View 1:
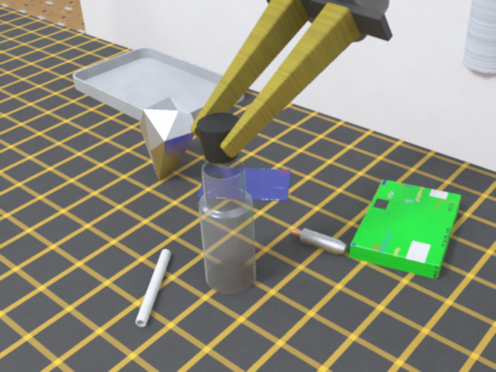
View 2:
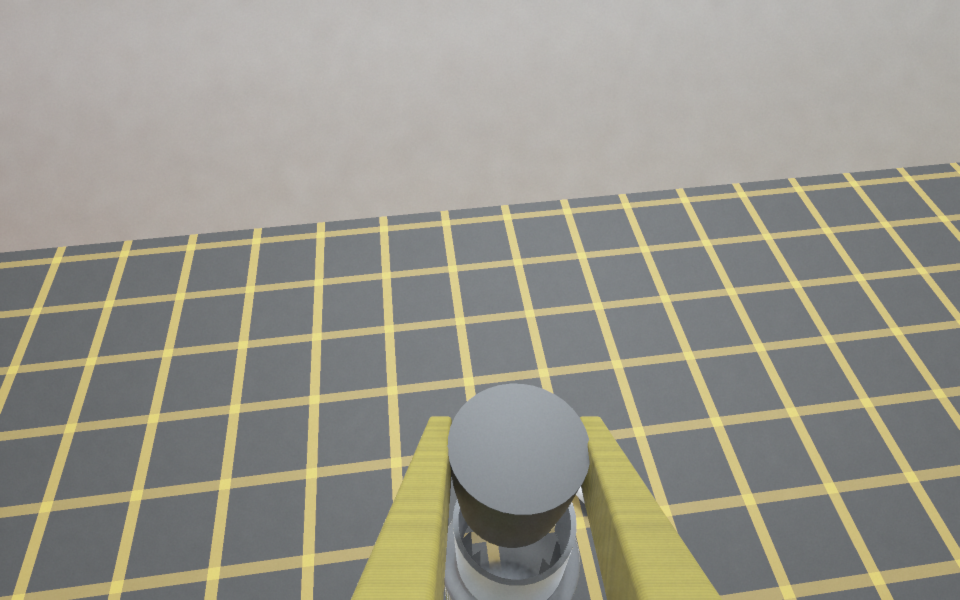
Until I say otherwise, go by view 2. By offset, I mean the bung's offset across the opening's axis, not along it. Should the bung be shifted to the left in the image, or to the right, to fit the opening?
It should be shifted to the right.
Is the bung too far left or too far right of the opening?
left
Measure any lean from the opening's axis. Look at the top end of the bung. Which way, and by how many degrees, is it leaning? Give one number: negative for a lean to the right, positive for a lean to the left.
-2°
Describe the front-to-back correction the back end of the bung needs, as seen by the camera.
Leaning toward the camera
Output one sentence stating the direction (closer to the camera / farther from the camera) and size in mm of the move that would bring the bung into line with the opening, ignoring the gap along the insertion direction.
Move it 1 mm closer to the camera.
